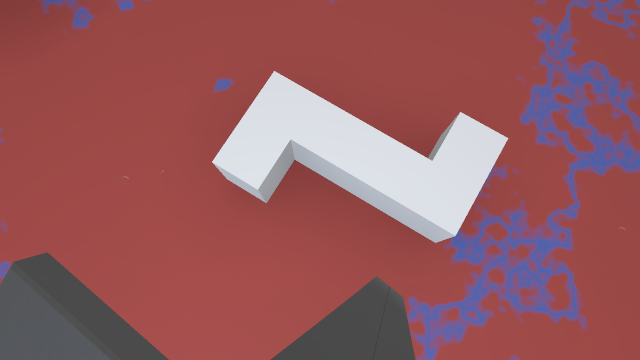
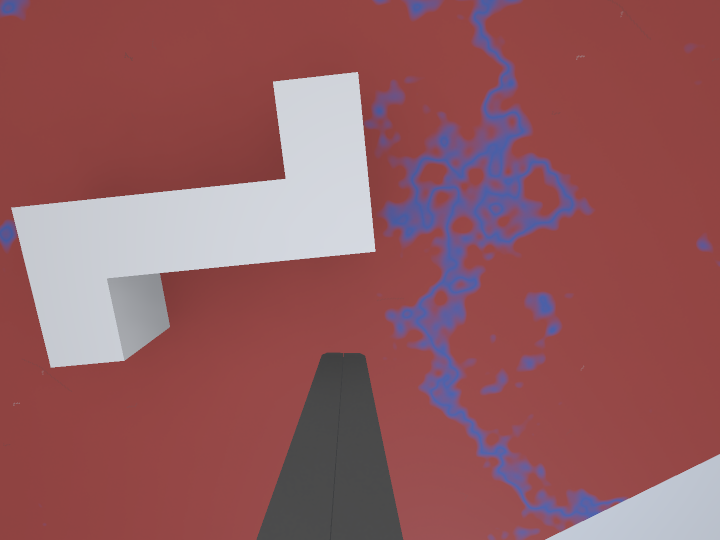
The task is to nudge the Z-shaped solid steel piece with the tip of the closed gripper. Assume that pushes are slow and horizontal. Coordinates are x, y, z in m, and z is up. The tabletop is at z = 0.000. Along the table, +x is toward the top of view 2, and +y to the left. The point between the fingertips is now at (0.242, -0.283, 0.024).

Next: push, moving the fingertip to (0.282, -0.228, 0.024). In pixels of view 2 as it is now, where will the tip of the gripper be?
(129, 217)

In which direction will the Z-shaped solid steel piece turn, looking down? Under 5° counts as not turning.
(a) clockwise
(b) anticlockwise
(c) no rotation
a
